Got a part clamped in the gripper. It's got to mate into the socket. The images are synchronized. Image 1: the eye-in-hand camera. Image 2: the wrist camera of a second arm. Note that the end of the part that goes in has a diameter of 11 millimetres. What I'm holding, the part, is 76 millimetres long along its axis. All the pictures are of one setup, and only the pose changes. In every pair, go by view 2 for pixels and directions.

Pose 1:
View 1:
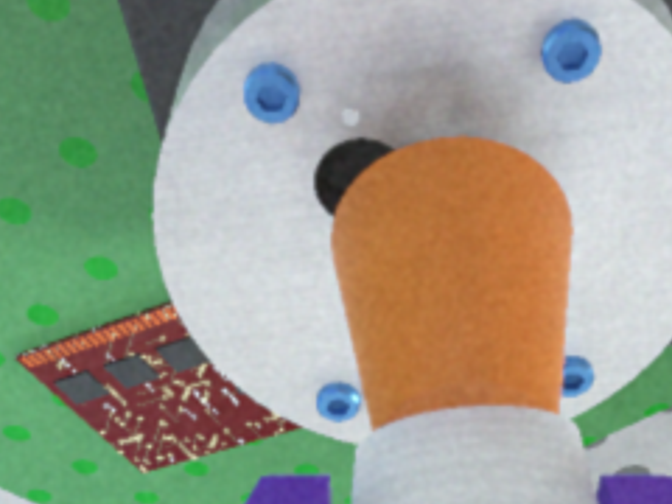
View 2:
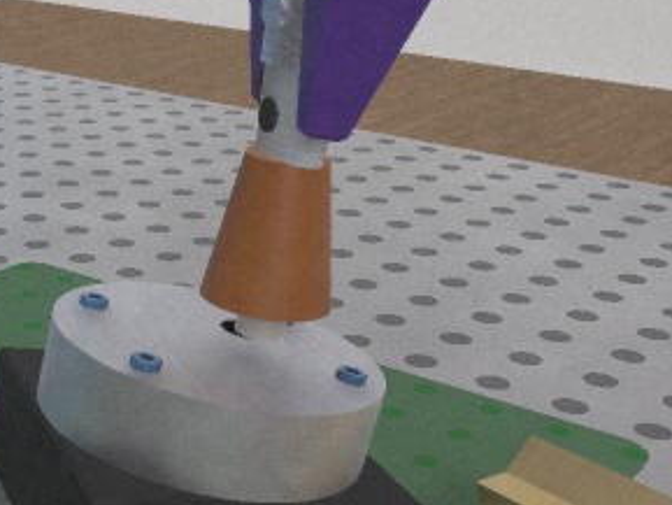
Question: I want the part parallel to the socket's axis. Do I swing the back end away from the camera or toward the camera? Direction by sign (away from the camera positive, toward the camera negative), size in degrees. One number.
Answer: 2
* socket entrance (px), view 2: (245, 329)
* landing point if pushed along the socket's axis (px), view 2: (255, 347)
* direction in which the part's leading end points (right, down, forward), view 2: [-0.10, 0.93, 0.36]

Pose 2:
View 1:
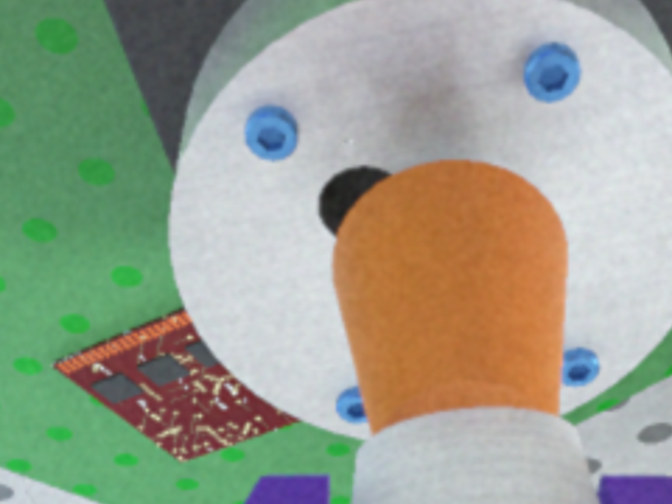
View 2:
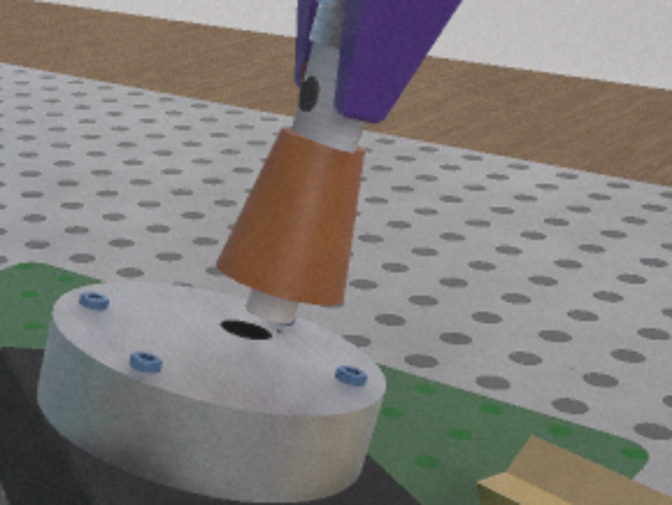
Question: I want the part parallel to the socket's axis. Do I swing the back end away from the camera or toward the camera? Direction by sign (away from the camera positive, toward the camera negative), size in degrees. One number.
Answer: -2
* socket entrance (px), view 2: (245, 329)
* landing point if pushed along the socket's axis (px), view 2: (260, 347)
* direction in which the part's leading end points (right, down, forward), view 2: [-0.24, 0.92, 0.31]

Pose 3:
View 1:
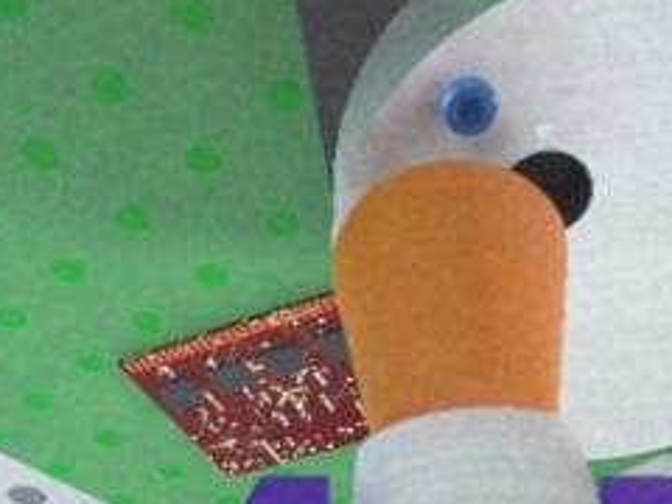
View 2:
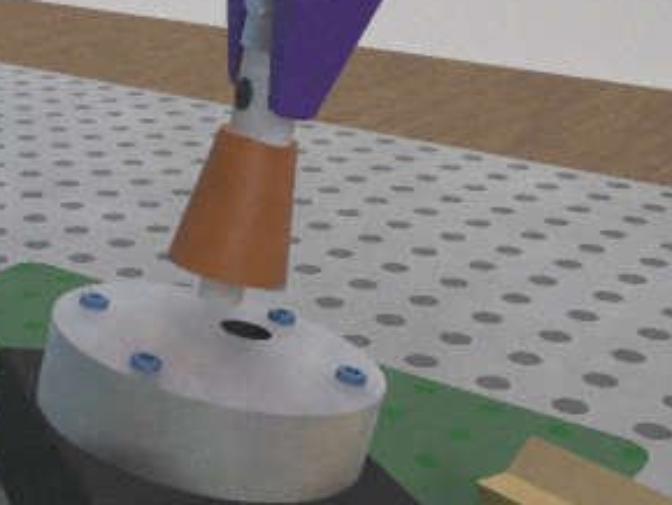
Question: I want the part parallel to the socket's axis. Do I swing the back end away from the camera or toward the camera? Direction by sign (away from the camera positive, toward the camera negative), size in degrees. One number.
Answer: 0
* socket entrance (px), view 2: (245, 329)
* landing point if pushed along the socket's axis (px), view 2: (216, 309)
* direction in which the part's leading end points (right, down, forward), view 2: [-0.19, 0.92, 0.34]

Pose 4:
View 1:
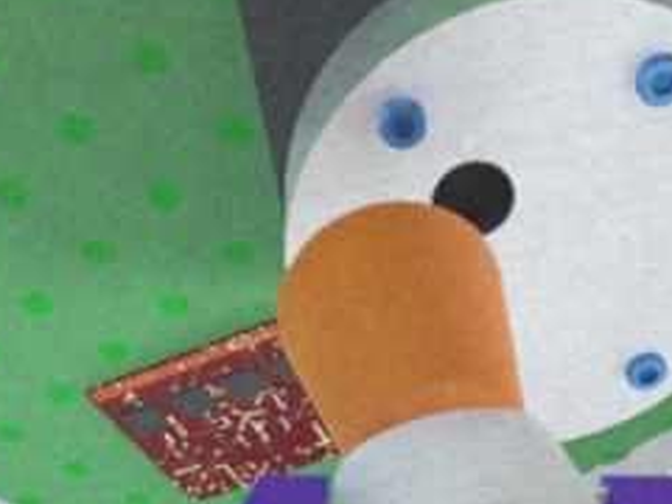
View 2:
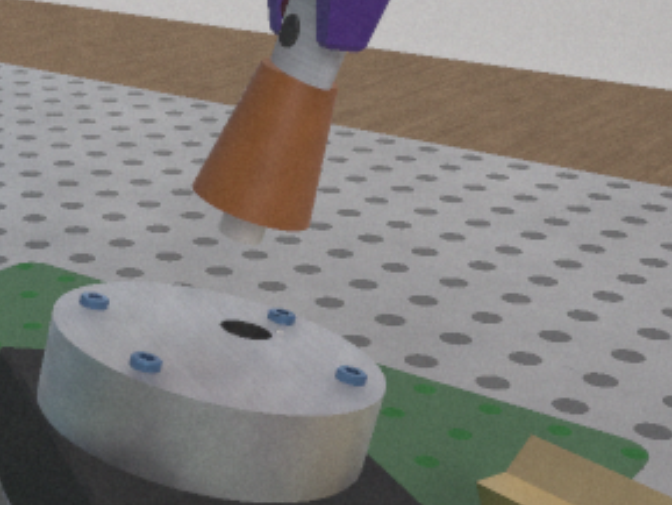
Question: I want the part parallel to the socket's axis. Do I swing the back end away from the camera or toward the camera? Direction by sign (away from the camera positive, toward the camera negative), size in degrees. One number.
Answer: 3
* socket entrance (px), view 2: (245, 329)
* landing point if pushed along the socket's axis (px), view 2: (221, 307)
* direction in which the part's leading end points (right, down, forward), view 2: [-0.29, 0.87, 0.40]
